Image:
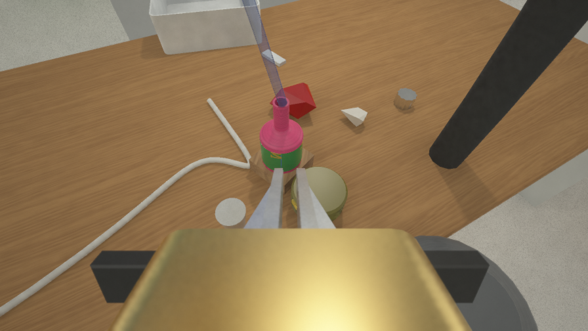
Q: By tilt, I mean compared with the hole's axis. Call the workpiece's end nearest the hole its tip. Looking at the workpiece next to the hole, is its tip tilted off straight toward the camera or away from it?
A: Its tip is tilted off toward the camera.

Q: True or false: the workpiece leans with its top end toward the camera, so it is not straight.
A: False

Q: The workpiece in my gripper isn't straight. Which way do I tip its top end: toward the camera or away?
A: Toward the camera.

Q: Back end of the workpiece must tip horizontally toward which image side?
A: Right

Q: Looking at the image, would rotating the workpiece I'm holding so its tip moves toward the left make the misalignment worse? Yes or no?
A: No

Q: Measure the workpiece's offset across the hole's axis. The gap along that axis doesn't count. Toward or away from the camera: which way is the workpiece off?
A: Toward the camera

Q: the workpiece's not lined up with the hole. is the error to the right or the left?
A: to the right
